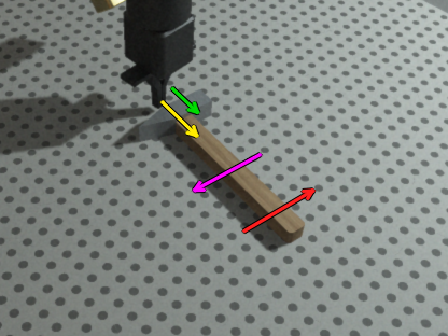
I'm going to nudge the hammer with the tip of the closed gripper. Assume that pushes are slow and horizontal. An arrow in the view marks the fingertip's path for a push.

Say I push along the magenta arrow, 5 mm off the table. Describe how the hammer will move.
It slides, and turns clockwise by about 35° (seen from above).
